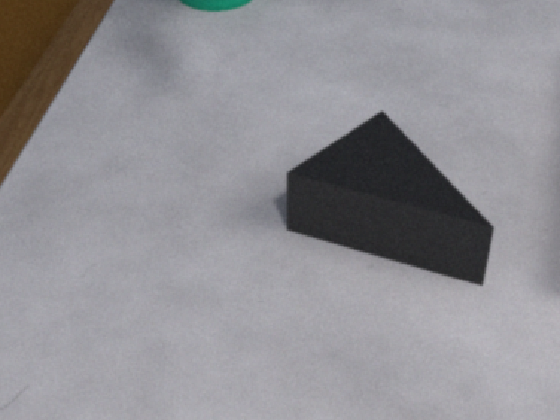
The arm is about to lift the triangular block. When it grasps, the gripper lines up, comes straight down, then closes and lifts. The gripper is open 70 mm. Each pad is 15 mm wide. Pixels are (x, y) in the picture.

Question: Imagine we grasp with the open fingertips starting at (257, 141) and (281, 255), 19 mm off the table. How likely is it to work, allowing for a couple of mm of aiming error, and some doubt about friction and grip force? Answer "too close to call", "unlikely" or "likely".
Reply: too close to call
